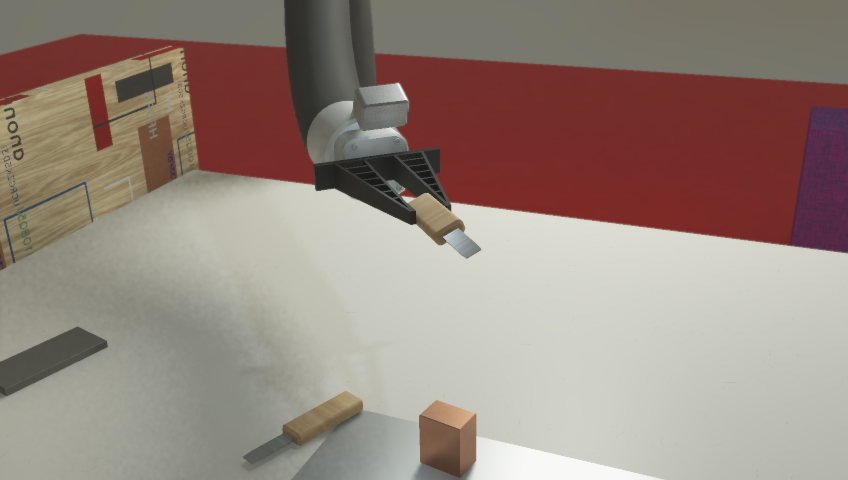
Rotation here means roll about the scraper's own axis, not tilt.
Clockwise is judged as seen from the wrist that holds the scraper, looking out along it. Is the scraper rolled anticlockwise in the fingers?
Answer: No
